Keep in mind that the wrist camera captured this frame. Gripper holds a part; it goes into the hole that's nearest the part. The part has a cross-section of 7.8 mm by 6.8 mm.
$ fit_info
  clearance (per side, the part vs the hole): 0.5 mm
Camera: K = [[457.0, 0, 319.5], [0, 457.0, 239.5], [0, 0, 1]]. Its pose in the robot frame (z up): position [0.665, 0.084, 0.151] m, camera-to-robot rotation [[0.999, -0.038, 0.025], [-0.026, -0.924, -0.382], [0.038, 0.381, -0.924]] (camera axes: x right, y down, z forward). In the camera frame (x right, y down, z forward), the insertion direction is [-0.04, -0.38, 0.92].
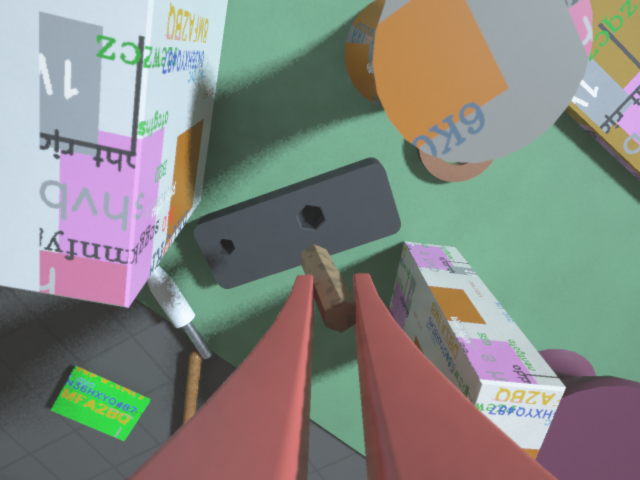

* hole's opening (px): [310, 217]
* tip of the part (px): [313, 257]
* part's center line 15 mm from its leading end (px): [326, 283]
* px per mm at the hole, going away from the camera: 2.9
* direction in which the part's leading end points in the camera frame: [-0.20, -0.36, 0.91]
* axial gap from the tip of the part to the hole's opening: 32.8 mm
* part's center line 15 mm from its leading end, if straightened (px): [315, 284]
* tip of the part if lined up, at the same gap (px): [313, 259]
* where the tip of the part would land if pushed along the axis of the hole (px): [311, 216]
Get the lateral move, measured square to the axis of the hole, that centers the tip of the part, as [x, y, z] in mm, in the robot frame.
[-0.2, -0.6, 0.0]
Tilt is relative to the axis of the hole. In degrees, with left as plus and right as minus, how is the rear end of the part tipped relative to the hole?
-9°
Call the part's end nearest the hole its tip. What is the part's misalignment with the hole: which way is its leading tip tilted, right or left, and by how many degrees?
Left, 9 degrees
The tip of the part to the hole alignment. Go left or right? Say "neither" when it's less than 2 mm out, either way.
neither
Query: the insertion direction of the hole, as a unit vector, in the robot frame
[0.00, 0.00, -1.00]
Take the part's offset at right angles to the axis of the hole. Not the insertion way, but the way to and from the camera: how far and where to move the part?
0.6 mm farther from the camera
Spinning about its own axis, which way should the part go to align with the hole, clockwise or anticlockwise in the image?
It should go anticlockwise.
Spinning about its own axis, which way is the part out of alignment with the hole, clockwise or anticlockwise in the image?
It's out clockwise.
